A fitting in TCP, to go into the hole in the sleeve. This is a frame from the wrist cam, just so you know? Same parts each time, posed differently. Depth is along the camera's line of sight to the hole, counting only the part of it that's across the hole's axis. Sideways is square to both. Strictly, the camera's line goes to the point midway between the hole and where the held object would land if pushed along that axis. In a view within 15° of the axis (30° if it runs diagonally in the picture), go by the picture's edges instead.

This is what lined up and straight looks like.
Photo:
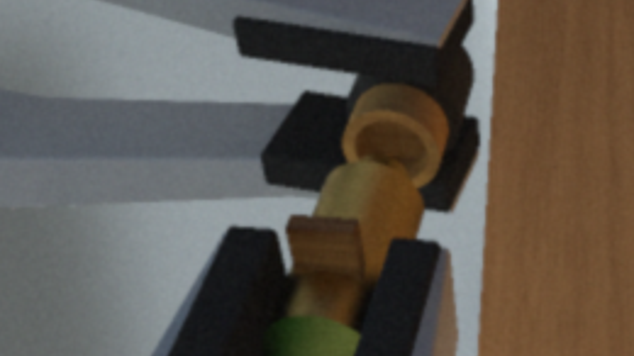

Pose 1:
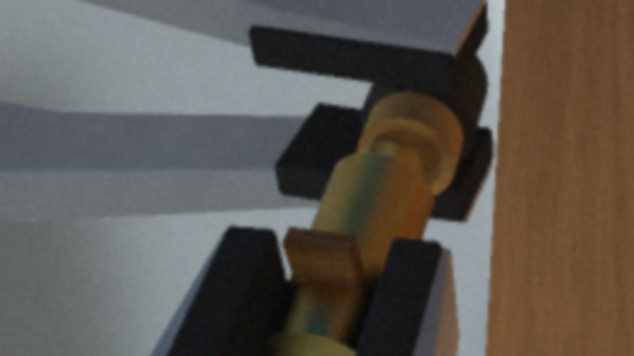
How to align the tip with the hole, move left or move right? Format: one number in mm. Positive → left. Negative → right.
-1.5
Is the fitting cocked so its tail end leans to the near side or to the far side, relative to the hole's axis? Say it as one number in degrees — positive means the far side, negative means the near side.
11
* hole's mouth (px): [406, 159]
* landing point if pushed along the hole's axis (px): [403, 137]

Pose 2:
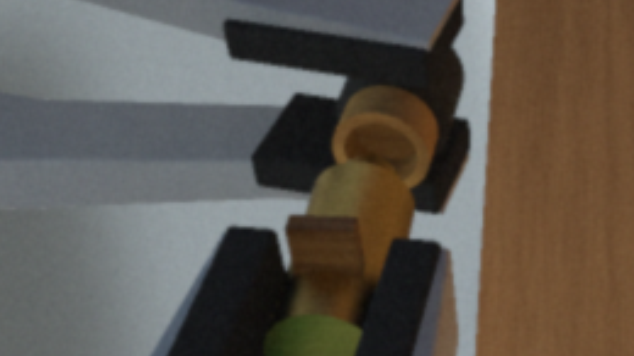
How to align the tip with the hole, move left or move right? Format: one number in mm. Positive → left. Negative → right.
-0.2
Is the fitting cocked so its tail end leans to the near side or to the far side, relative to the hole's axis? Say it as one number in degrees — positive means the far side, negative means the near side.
-2
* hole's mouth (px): [381, 153]
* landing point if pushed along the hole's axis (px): [380, 150]

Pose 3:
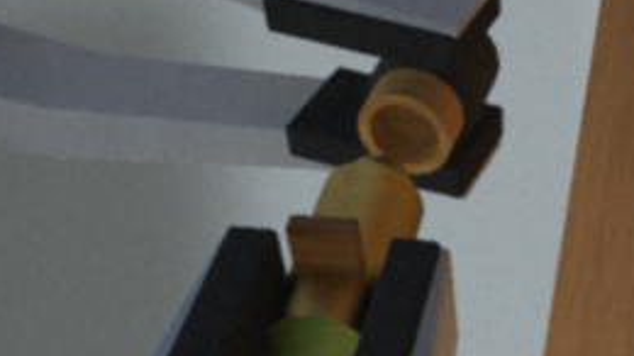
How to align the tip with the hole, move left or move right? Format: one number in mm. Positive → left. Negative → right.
0.1
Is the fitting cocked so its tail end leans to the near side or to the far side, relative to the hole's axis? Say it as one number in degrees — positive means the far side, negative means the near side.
-4
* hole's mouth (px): [404, 135]
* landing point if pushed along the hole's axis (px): [406, 133]

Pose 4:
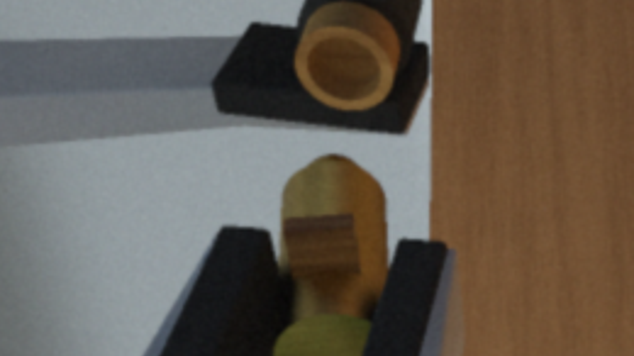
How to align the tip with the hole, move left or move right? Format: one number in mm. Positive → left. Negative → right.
3.0
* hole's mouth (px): [344, 69]
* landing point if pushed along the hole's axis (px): [353, 112]

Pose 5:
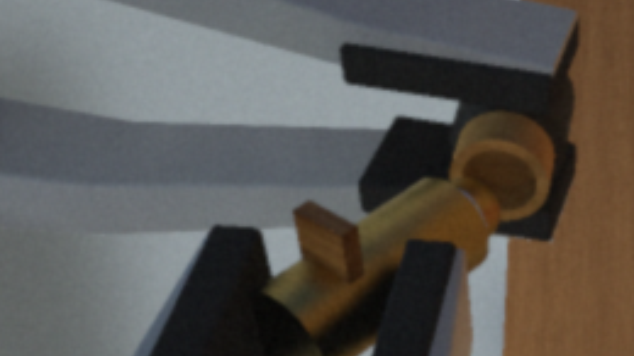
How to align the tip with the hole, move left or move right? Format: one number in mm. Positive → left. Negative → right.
-2.0
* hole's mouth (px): [499, 181]
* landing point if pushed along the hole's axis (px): [483, 187]

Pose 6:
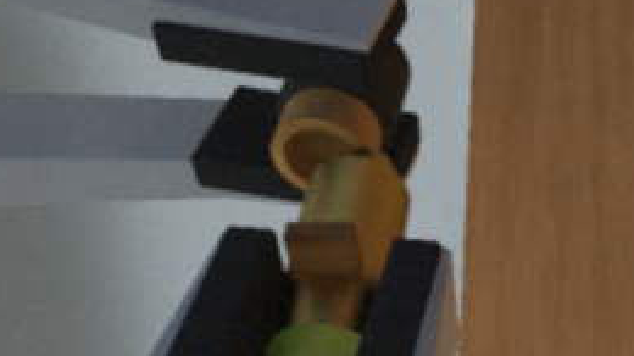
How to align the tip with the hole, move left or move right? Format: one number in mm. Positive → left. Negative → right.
5.9
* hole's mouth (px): [321, 159]
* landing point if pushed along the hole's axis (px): [365, 165]

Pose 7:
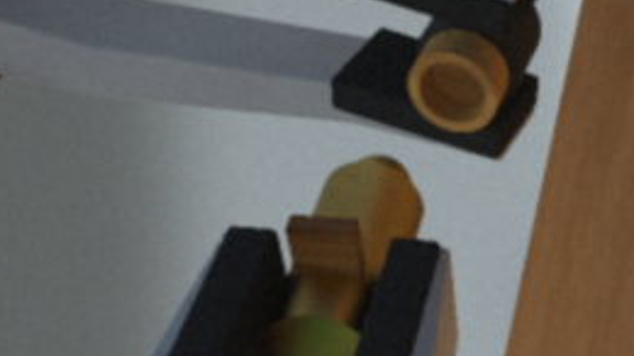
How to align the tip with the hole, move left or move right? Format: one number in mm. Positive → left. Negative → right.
-2.7
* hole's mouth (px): [452, 93]
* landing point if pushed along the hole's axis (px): [432, 91]
